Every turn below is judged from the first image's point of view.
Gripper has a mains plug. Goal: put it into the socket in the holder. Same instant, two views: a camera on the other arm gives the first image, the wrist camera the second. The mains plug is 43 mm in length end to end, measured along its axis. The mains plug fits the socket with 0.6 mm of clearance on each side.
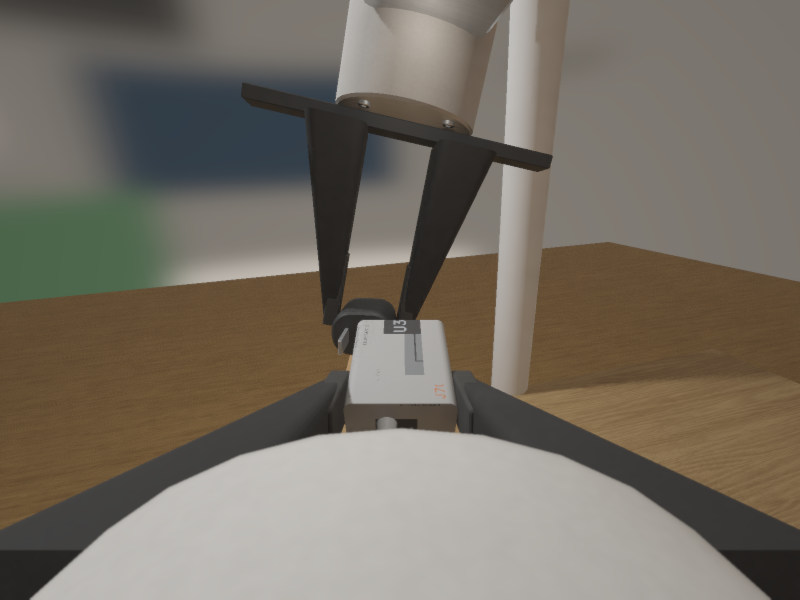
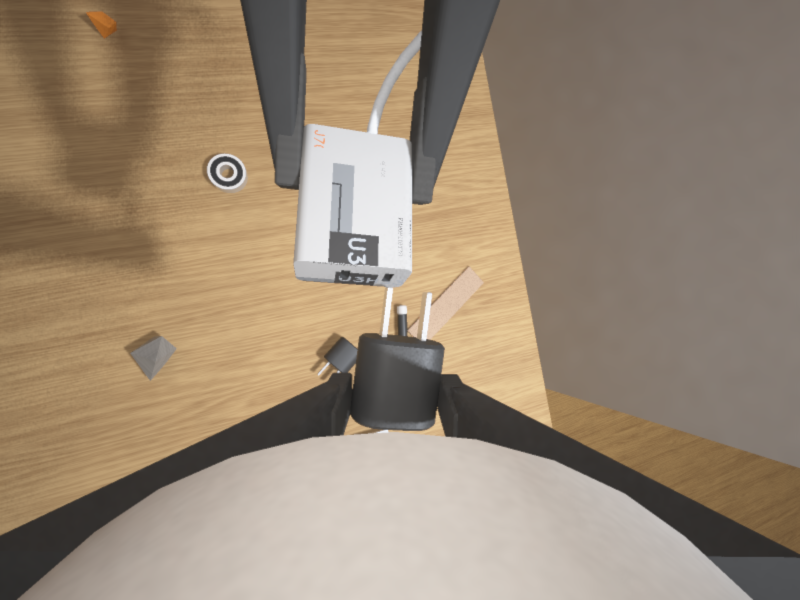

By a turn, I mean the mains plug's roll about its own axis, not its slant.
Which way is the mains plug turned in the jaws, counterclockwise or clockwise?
Counterclockwise
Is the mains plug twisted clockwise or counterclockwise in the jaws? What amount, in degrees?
Counterclockwise, 11°
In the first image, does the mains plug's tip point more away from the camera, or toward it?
Toward
